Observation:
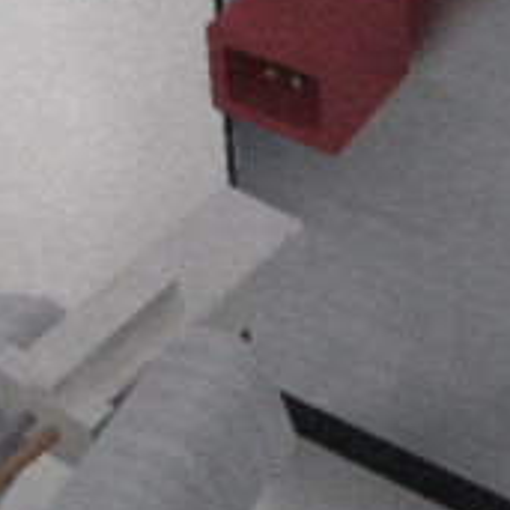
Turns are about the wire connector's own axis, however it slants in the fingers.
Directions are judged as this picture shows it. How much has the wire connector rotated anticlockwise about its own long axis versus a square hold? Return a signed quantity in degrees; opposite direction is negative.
-15
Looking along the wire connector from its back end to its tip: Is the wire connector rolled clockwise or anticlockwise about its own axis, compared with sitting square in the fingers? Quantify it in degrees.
15° clockwise
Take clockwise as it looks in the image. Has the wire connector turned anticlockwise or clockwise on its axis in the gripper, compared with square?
clockwise
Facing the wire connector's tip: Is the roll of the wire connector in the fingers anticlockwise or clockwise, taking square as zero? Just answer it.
anticlockwise
